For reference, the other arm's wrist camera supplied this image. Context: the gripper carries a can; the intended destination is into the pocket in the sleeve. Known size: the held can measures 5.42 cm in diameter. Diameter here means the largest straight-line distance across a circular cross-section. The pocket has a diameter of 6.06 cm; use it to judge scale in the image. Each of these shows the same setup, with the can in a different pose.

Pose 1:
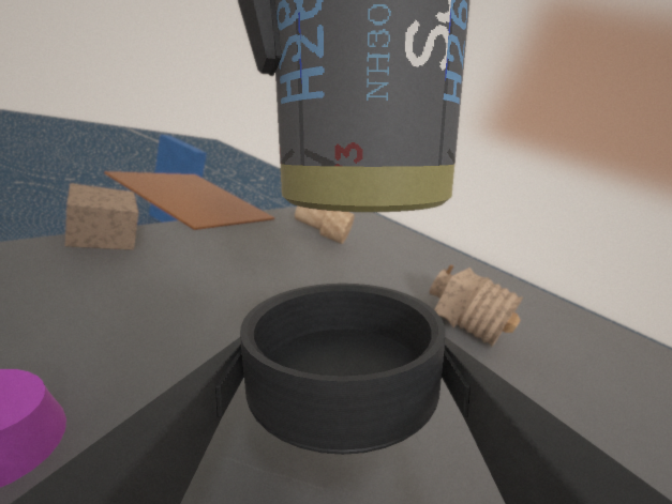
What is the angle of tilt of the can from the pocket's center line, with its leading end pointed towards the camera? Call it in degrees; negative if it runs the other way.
0

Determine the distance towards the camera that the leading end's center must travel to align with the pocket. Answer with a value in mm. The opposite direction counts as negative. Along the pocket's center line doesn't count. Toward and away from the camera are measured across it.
5.3

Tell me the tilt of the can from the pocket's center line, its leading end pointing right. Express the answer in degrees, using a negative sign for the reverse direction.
0
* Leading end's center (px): (365, 199)
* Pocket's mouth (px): (342, 318)
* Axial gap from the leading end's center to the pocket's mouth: 40.8 mm

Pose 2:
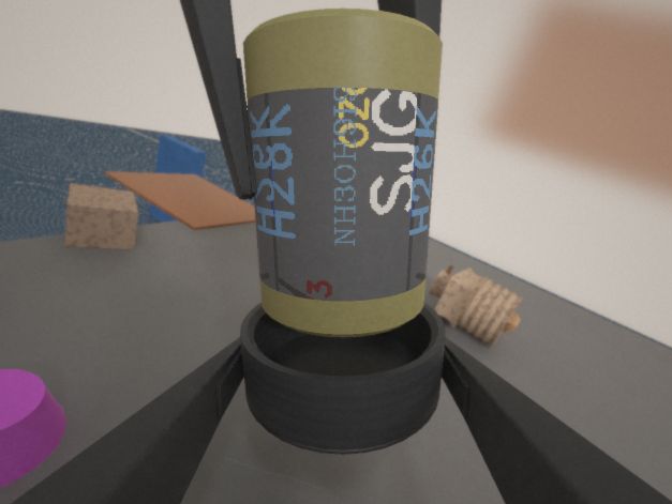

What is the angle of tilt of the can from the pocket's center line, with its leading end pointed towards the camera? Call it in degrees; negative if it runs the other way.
0

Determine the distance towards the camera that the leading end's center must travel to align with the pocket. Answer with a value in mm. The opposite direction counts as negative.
0.0

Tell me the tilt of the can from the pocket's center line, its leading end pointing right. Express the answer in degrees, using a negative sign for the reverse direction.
0
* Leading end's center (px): (342, 299)
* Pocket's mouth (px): (342, 318)
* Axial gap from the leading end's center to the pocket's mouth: 7.1 mm

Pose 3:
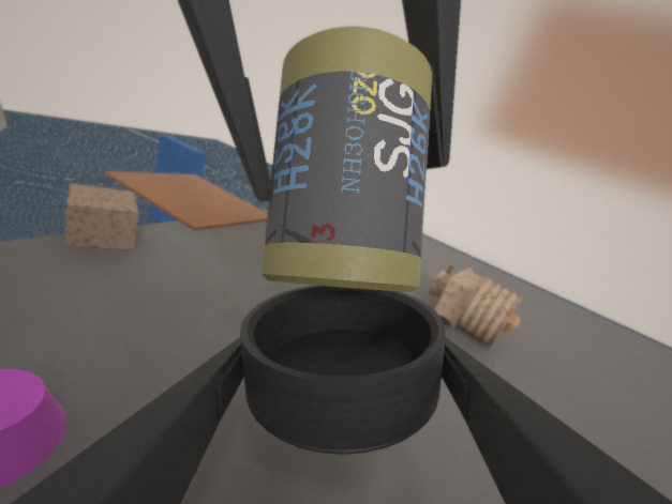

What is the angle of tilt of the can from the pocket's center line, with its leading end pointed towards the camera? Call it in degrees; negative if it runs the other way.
21

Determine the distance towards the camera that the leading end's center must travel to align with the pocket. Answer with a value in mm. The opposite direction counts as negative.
3.9

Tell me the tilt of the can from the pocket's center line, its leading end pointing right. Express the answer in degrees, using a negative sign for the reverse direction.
-5
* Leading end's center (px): (339, 286)
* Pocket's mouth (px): (342, 318)
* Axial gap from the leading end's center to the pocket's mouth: 10.6 mm

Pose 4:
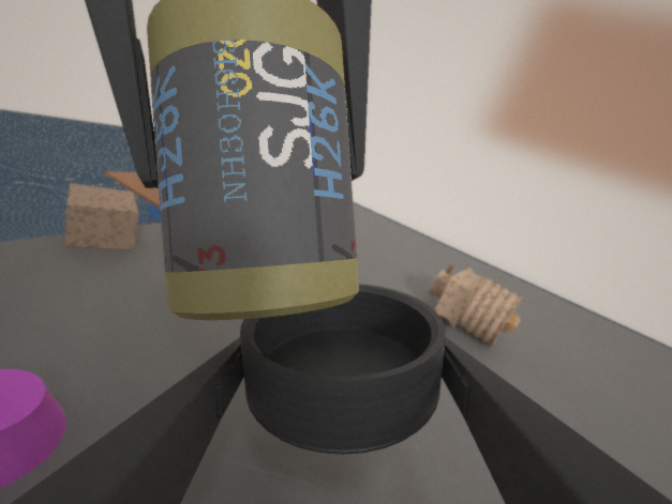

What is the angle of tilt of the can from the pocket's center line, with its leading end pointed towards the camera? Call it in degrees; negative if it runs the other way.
16

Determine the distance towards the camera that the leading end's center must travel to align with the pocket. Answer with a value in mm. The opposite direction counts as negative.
-11.4

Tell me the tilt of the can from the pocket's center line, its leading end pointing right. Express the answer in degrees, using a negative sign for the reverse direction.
2
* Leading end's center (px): (269, 302)
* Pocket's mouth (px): (342, 318)
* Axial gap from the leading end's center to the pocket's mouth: 12.3 mm

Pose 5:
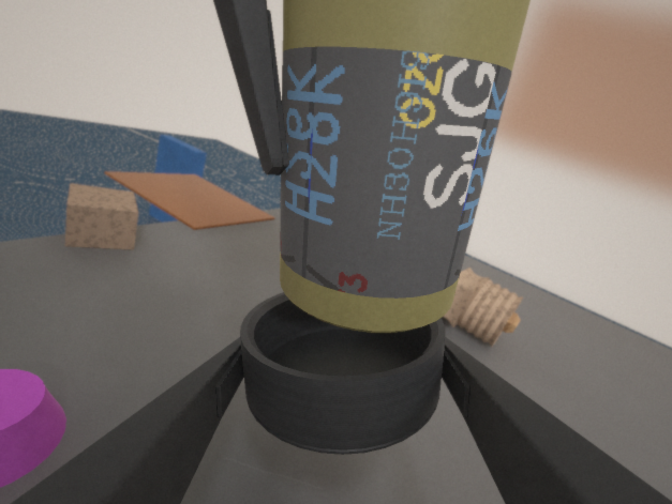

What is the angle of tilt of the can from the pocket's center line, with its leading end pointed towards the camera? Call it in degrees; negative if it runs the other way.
-8

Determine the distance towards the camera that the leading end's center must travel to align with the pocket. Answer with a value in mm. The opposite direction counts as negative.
-5.3

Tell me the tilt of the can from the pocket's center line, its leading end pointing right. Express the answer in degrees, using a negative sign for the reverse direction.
-5
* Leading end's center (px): (365, 284)
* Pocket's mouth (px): (342, 318)
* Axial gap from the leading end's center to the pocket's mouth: 15.0 mm

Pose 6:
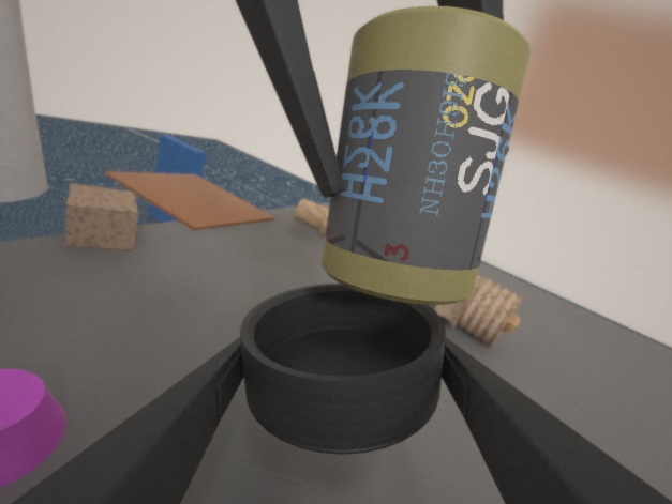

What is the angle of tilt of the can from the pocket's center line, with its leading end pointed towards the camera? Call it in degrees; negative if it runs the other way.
5

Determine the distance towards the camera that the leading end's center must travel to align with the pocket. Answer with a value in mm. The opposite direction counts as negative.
10.7

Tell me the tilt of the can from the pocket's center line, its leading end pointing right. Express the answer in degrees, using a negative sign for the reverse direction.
-8
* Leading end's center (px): (394, 278)
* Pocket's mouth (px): (342, 318)
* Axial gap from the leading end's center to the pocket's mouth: 11.4 mm

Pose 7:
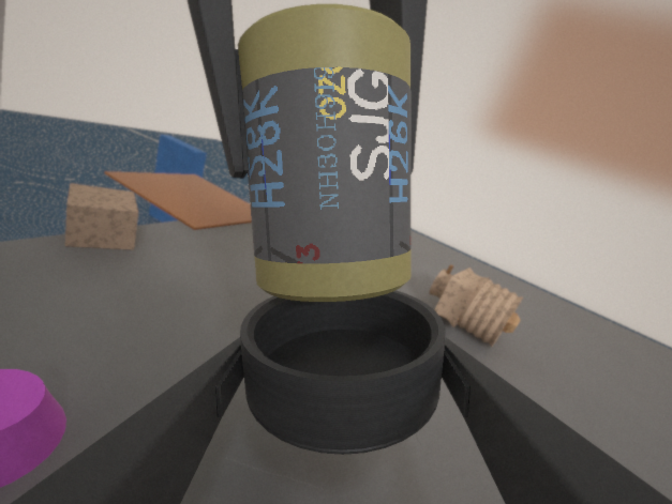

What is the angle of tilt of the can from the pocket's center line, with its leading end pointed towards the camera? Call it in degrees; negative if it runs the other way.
7

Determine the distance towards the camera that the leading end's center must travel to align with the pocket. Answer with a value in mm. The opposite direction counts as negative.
7.0

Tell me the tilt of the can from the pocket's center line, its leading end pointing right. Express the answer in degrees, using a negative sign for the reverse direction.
2
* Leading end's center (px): (334, 280)
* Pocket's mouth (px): (342, 318)
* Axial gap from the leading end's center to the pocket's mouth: 11.5 mm

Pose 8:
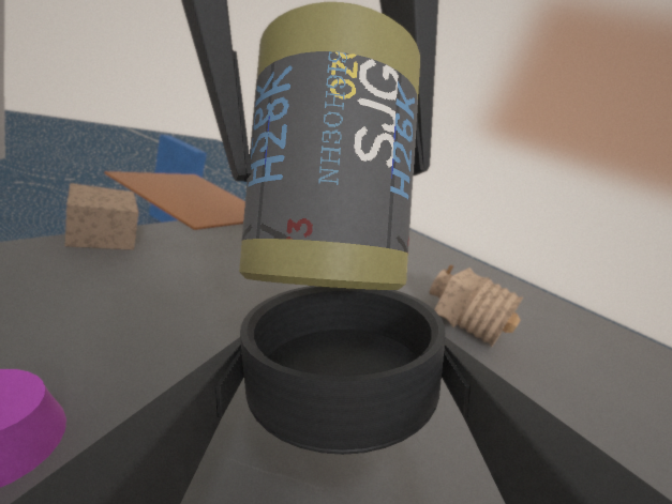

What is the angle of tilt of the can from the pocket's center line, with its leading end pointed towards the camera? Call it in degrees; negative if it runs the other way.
19

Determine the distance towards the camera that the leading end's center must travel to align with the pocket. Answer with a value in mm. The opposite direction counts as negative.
-1.6

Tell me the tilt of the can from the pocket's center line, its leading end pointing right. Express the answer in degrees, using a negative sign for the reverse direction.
-5
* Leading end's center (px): (323, 283)
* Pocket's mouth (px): (342, 318)
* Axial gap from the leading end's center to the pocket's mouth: 13.8 mm
